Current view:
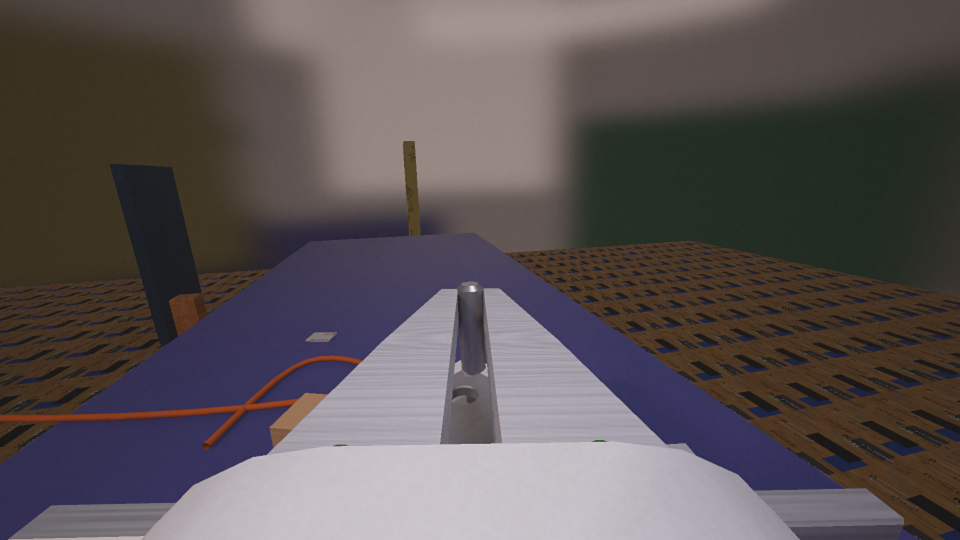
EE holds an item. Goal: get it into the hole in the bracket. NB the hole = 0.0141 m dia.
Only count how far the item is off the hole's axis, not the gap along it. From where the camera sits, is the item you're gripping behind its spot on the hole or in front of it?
In front
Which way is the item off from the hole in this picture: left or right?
right
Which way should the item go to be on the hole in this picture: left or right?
left
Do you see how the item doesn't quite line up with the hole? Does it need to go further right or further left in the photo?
It needs to go further left.
